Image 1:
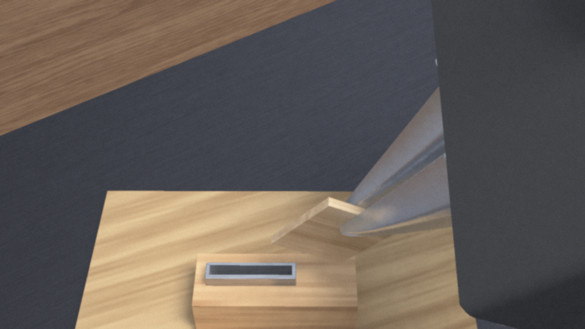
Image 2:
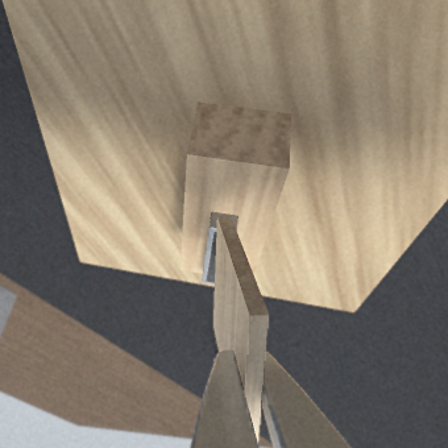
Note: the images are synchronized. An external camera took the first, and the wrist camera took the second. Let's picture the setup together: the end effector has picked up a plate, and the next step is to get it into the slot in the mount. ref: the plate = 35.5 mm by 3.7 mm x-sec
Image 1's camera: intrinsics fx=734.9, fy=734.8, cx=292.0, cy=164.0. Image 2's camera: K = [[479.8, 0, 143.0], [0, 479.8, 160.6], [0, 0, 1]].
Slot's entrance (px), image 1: (250, 270)
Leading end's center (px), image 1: (306, 249)
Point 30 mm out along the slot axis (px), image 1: (247, 228)
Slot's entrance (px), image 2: (217, 259)
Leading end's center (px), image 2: (221, 272)
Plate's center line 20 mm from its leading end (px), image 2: (233, 317)
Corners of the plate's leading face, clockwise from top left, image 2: (217, 215), (230, 215), (225, 324), (213, 324)
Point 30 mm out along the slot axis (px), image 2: (205, 346)
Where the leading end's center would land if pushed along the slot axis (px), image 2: (227, 222)
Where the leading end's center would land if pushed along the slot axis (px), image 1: (306, 272)
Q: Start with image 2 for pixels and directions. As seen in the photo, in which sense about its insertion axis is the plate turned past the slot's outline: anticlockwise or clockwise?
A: anticlockwise
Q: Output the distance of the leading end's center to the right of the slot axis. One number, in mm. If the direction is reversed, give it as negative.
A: 1.8
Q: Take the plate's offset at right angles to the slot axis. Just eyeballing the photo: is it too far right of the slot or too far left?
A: It's too far right.
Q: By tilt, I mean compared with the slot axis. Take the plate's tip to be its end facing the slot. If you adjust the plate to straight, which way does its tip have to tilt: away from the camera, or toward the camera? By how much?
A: Toward the camera, 33 degrees
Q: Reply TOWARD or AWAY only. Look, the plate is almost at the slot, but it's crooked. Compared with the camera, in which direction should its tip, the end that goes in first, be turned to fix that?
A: TOWARD
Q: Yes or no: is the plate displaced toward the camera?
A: Yes
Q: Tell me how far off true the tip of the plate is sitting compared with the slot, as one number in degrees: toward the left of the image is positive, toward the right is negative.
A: 12°
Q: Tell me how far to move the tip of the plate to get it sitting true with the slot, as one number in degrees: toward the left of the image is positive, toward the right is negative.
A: -12°
